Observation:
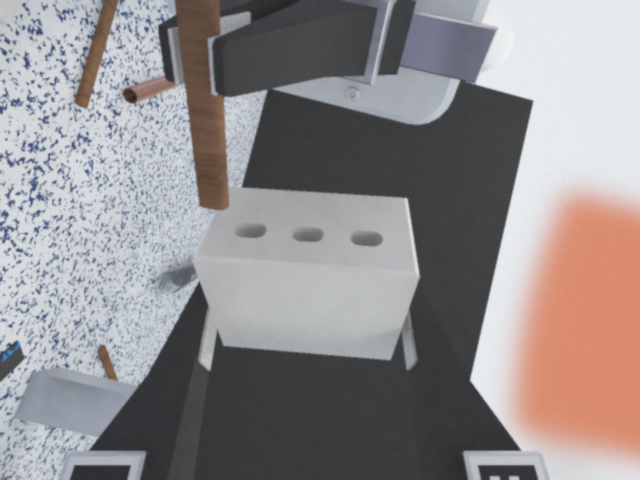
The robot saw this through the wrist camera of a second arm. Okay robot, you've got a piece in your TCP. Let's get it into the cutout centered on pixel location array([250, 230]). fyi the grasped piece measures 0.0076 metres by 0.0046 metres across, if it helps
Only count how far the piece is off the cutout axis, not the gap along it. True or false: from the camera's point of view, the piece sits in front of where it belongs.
False
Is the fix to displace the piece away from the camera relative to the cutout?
No
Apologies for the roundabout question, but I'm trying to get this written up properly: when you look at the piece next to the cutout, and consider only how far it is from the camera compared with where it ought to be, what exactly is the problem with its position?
It's too far from the camera
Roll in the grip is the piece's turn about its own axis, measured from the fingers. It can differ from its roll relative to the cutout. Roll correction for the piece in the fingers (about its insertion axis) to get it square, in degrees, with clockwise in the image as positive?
12°
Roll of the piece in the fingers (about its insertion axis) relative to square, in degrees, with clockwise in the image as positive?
-12°
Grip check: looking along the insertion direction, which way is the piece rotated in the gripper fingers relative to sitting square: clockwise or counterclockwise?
Counterclockwise
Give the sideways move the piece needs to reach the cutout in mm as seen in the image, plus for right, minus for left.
+7.4 mm
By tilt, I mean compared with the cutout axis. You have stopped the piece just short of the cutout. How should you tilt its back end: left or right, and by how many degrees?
Left, 7°
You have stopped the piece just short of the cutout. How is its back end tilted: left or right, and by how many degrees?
Right, 7°
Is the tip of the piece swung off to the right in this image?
No.
